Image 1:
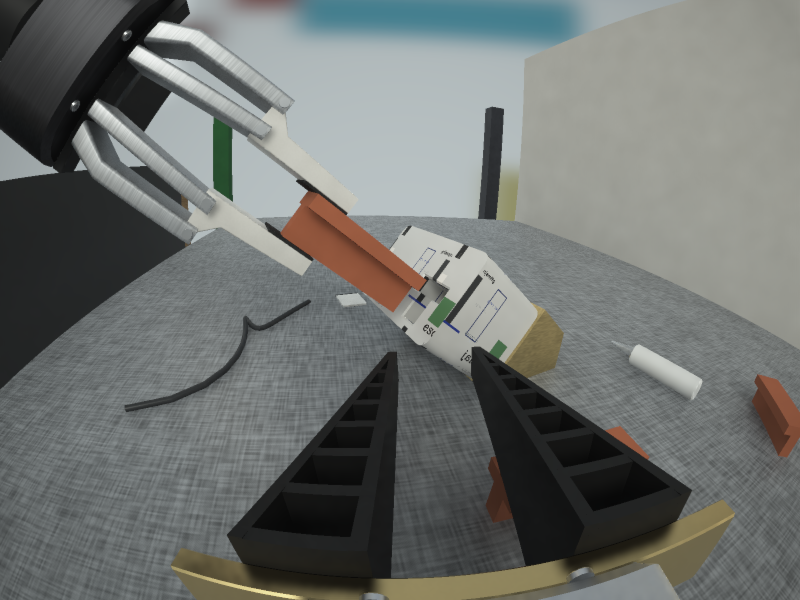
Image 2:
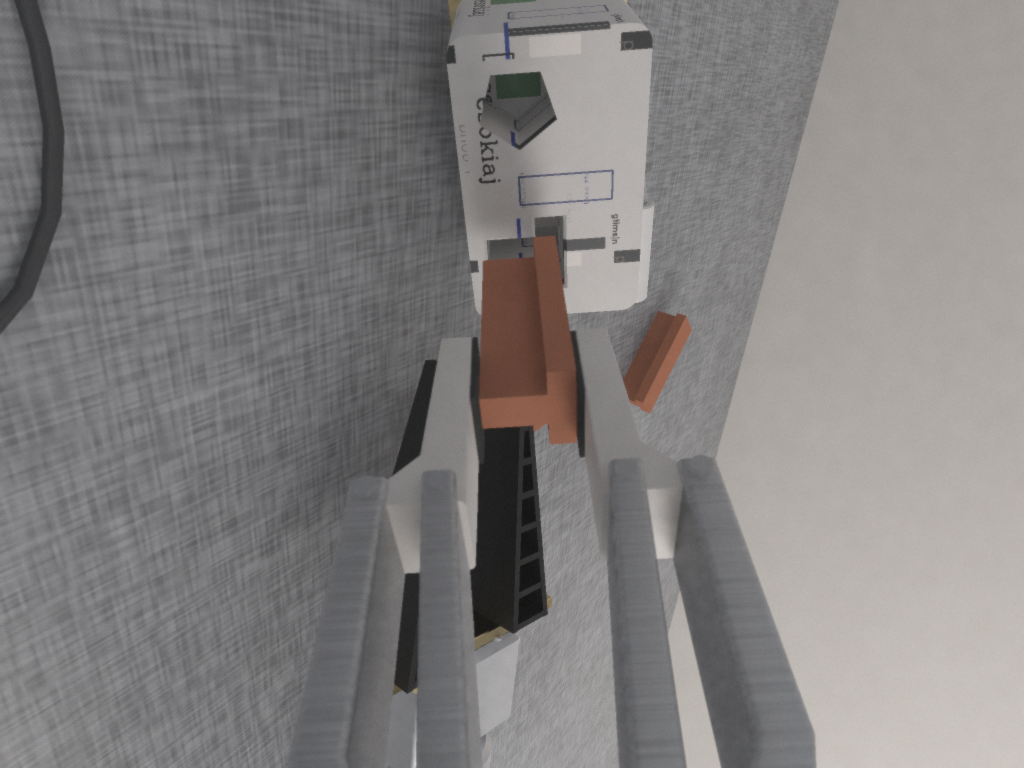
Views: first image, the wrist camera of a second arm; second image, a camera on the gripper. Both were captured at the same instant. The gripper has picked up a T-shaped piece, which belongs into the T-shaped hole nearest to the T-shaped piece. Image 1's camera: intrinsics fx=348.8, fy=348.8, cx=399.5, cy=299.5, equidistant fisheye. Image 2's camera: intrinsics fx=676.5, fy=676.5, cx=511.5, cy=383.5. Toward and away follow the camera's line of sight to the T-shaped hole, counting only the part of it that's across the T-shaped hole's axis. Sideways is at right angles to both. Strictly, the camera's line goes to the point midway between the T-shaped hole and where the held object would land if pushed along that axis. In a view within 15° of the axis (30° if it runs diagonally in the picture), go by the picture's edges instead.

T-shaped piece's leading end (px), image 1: [402, 291]
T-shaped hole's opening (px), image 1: [421, 300]
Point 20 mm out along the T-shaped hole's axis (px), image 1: [397, 282]
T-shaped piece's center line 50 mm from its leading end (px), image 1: [333, 240]
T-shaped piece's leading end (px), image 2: [520, 271]
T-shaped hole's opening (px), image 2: [525, 255]
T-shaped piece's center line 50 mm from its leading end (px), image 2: [525, 358]
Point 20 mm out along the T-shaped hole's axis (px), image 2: [528, 283]
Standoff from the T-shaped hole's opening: 13.4 mm
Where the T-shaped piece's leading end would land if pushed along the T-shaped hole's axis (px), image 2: [518, 252]
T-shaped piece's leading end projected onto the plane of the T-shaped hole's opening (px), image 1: [418, 303]
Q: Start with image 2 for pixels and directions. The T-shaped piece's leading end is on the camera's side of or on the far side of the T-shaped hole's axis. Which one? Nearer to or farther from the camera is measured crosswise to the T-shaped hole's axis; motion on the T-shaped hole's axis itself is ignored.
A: Camera's side
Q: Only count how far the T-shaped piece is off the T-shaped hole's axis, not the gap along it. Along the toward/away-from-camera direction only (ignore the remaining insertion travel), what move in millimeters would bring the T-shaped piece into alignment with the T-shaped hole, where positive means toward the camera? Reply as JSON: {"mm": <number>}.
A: {"mm": -1.2}
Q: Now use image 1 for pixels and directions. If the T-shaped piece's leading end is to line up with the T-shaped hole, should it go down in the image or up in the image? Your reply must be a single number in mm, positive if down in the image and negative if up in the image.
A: -2.5
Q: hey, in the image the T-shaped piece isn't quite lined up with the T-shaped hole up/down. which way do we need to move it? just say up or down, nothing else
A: up
